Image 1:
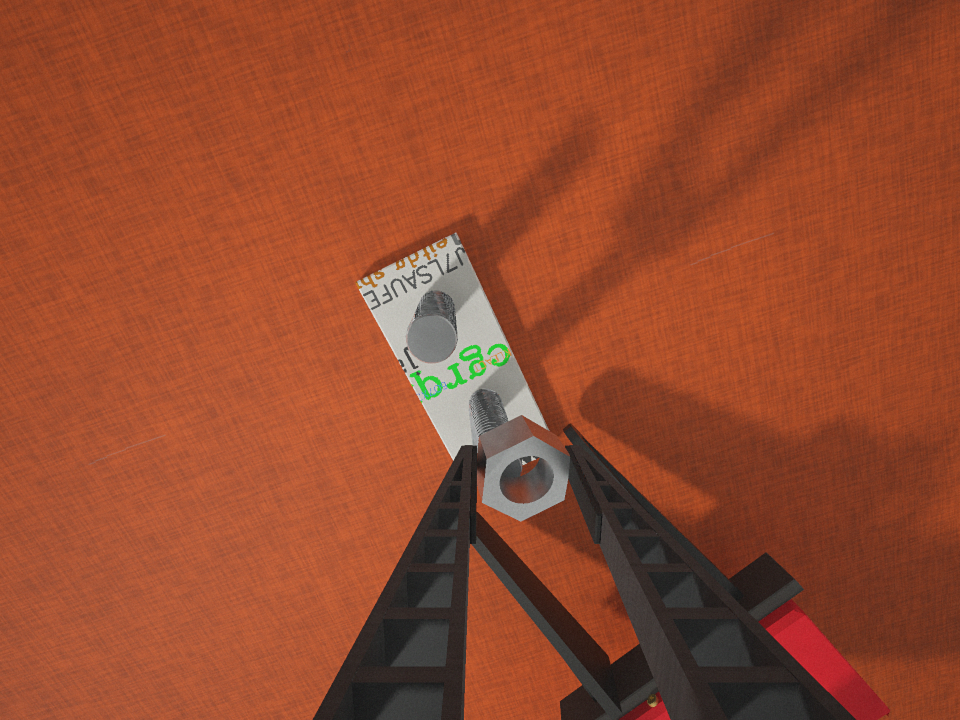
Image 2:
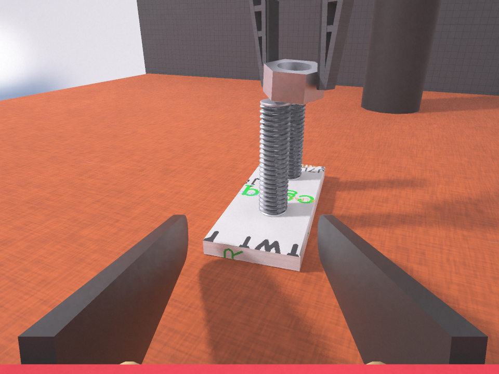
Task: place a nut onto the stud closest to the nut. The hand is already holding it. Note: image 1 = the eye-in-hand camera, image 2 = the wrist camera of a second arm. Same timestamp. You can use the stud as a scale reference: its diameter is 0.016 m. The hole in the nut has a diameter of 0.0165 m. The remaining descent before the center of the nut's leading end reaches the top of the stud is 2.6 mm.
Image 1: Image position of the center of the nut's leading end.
(515, 455)
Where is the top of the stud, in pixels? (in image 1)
(499, 470)
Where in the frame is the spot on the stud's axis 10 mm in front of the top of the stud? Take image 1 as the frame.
(502, 486)
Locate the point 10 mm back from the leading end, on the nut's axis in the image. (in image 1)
(523, 473)
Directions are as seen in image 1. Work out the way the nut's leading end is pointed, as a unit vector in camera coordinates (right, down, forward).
[-0.17, -0.34, 0.93]
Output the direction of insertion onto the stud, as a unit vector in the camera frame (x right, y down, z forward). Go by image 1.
[-0.07, -0.27, 0.96]
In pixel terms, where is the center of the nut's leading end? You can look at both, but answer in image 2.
(292, 95)
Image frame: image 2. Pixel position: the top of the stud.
(275, 101)
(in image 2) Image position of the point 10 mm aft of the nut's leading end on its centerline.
(294, 74)
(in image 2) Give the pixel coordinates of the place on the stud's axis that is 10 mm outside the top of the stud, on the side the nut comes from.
(276, 79)
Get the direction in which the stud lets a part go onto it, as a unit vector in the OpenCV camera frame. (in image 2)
[0.00, 0.91, 0.42]
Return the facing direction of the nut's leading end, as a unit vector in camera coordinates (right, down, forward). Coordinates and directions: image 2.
[-0.02, 0.85, 0.53]
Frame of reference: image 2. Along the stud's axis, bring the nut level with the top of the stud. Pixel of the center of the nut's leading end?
(292, 100)
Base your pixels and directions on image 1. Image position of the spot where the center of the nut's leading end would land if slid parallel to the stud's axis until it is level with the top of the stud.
(514, 451)
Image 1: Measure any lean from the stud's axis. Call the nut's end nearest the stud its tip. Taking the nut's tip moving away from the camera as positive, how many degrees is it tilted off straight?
-5.8°
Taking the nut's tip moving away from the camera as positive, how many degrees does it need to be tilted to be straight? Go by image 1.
5.8°
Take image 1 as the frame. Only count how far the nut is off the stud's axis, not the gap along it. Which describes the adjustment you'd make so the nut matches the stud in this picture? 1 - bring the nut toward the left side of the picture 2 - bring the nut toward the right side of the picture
1
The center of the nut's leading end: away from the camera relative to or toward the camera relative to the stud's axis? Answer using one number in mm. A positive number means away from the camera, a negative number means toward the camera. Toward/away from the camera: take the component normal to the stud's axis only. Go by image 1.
-5.1
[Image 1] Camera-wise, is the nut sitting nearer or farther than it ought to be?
nearer
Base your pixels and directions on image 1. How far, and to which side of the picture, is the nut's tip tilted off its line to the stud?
4.6° to the left
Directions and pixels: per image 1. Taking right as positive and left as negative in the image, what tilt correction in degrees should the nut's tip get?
4.6°
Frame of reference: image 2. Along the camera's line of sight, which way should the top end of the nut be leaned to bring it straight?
Away from the camera
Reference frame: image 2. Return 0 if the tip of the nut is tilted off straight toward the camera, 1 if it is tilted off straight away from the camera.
1
